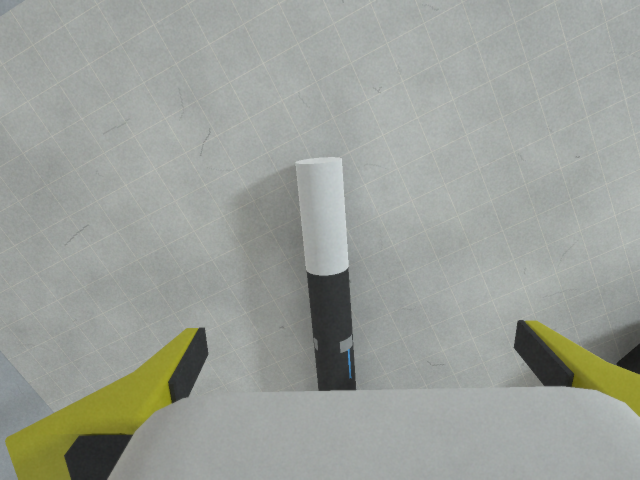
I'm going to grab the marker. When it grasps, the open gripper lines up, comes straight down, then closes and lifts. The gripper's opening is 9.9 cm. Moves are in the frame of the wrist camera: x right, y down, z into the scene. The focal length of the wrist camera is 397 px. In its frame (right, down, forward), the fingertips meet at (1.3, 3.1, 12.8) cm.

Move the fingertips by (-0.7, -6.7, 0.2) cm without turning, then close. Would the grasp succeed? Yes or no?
No

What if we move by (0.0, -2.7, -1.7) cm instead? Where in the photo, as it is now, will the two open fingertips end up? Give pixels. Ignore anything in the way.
(189, 258) and (545, 249)

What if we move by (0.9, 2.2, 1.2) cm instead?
(242, 395) and (524, 389)
